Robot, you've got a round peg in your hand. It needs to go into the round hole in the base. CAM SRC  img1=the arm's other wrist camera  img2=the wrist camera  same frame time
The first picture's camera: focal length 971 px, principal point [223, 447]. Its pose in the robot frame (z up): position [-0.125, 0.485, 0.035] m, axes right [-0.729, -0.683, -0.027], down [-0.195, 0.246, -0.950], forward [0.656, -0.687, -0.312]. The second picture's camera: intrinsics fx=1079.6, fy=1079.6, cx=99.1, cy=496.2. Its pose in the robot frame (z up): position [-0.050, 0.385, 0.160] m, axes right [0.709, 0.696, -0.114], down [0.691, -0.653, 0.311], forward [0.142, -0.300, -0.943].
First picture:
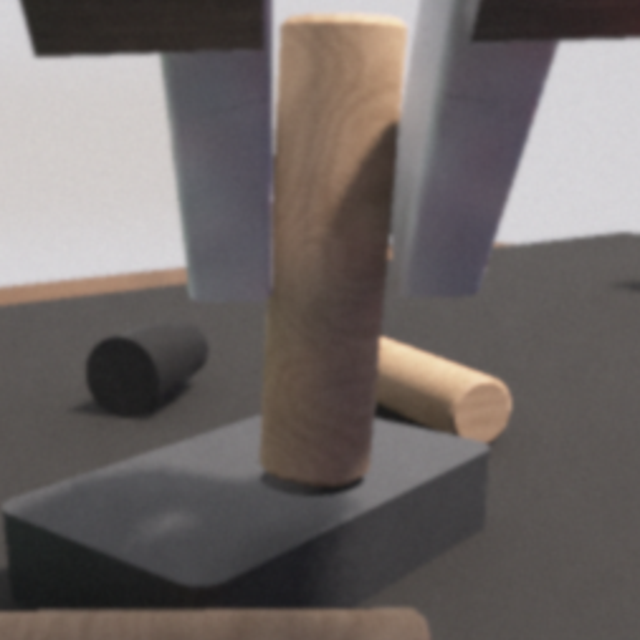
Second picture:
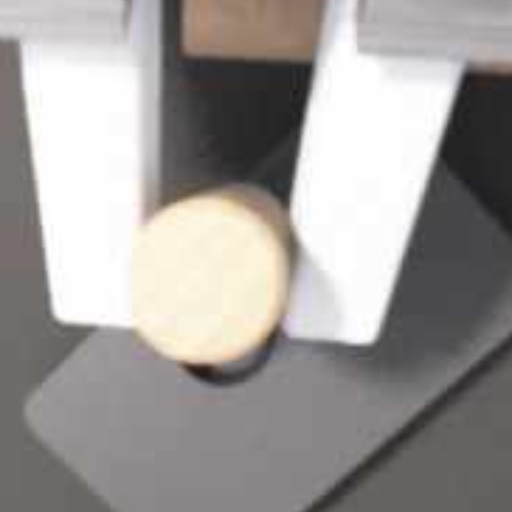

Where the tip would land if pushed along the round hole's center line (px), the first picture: [313, 514]
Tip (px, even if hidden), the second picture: [237, 238]
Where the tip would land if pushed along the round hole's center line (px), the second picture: [237, 234]

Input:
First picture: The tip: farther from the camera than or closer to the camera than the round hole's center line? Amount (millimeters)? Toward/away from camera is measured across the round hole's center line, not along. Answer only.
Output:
16.6 mm closer

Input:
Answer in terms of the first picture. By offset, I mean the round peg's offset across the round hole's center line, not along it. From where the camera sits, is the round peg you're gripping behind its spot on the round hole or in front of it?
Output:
In front
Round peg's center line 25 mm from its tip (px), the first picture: [324, 305]
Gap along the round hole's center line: 7.5 mm

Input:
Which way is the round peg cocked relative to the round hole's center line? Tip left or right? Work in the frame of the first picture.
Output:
Left

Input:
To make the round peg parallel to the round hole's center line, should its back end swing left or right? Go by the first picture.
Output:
Left
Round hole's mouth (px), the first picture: [312, 477]
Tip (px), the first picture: [313, 468]
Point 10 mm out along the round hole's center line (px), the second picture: [223, 346]
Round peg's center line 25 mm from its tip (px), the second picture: [227, 252]
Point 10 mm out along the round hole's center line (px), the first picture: [312, 421]
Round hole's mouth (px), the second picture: [223, 335]

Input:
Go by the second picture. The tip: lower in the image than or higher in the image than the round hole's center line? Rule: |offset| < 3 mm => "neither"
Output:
Higher

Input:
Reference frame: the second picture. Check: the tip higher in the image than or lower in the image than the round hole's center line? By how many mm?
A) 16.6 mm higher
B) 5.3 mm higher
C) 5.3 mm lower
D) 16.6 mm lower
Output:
A
